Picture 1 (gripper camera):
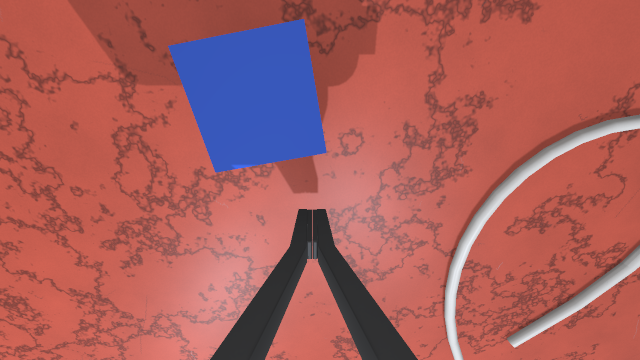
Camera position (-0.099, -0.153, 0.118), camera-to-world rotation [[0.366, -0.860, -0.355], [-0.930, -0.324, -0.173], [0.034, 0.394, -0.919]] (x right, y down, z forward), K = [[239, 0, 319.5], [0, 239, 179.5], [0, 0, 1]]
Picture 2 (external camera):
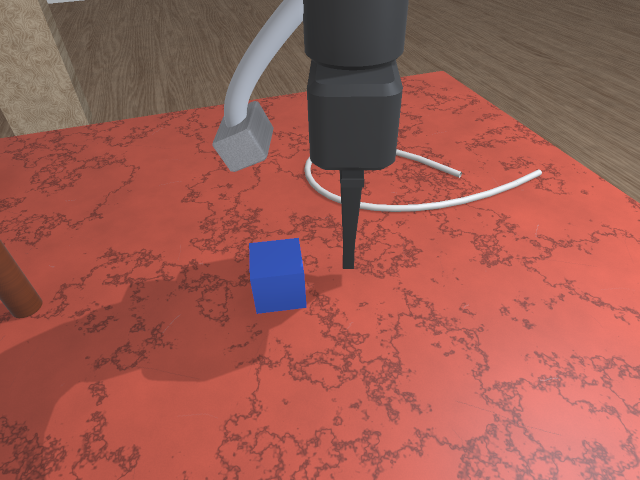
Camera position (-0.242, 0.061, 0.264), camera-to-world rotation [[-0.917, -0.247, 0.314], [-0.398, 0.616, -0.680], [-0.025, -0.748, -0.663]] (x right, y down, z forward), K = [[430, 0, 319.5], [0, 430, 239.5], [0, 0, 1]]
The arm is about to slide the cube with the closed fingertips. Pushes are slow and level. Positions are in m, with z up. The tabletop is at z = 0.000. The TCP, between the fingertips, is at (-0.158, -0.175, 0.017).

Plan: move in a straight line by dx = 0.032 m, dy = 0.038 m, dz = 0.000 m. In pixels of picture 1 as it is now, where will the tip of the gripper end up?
(255, 127)

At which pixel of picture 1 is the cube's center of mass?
(265, 99)

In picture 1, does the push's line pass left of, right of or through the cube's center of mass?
Left of it

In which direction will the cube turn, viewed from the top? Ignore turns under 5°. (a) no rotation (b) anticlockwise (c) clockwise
c
